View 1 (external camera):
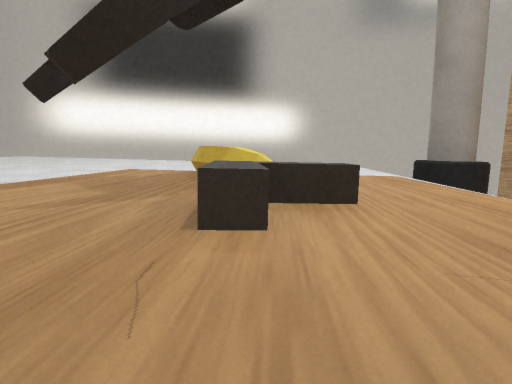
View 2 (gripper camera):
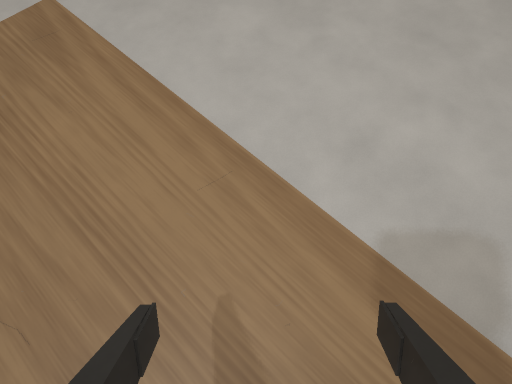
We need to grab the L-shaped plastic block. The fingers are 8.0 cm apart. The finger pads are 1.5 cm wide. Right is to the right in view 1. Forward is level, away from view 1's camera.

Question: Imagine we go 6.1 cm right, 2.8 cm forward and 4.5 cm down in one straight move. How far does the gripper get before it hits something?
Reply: About 6.3 cm
